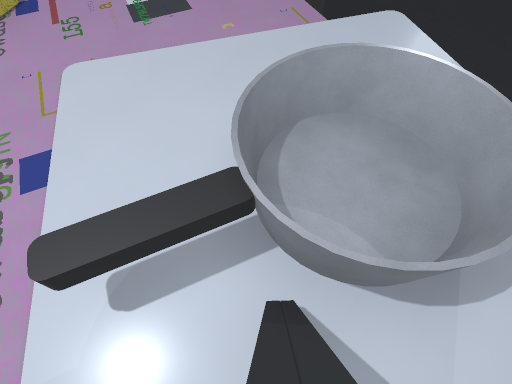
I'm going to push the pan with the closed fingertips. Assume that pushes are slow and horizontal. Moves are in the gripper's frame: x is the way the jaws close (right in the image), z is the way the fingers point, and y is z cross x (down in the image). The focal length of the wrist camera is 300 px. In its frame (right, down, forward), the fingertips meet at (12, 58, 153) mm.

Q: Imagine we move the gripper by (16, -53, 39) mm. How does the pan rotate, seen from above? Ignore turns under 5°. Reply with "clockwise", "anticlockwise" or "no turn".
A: clockwise

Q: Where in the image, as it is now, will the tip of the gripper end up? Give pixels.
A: (298, 196)

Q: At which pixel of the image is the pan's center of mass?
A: (353, 169)

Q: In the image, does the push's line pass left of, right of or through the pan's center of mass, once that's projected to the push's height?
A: Left of it
